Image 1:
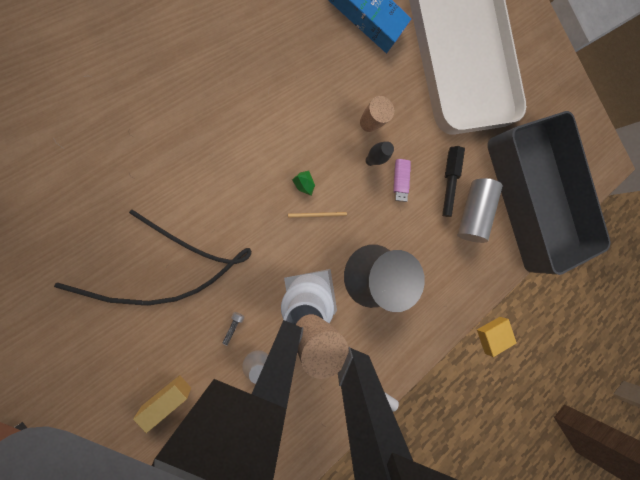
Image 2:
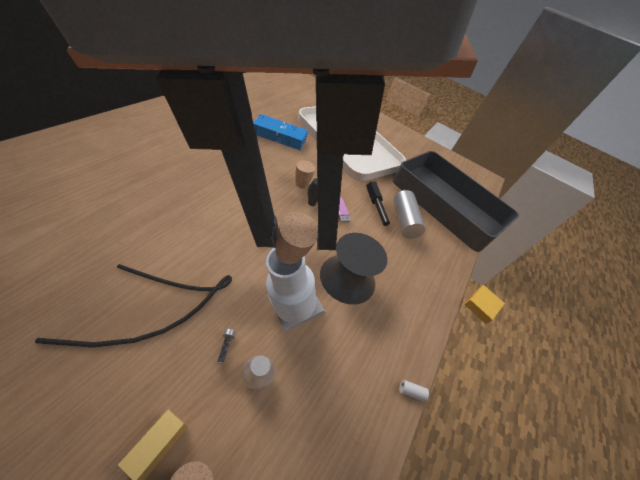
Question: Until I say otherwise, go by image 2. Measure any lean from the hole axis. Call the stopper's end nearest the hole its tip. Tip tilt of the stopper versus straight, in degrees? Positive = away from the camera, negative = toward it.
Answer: +6°

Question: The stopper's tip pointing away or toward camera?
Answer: away

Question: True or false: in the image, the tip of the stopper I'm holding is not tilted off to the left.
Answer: False

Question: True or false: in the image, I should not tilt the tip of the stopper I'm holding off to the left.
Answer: True

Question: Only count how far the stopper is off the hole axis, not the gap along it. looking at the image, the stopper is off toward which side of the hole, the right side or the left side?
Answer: the right side
